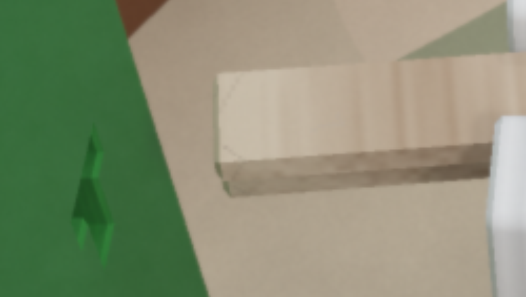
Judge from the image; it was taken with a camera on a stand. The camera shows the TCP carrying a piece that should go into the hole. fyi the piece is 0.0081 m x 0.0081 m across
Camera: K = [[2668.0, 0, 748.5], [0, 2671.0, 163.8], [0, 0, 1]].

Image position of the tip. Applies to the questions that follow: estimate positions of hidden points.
(218, 149)

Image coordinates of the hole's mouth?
(96, 209)

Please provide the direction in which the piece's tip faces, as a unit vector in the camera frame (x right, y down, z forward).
[-0.99, 0.08, -0.12]

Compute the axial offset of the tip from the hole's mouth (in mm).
8.5

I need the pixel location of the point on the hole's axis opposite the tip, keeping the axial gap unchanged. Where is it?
(211, 210)

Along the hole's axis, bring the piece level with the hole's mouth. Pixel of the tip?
(104, 149)

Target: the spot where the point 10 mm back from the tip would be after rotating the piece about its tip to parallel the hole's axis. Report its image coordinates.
(351, 150)

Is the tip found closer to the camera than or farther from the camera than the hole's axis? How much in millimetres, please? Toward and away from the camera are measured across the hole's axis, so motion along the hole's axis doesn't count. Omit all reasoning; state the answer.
2.1 mm farther

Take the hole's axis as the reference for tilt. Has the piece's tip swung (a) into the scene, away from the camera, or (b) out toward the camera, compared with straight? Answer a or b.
b

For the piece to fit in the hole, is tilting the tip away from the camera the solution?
Yes

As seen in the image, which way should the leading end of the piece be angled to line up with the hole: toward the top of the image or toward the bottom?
top

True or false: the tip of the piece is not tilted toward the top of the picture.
True

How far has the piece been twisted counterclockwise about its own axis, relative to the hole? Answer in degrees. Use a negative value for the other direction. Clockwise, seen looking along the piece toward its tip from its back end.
3.3

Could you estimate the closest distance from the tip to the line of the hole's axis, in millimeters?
4.9
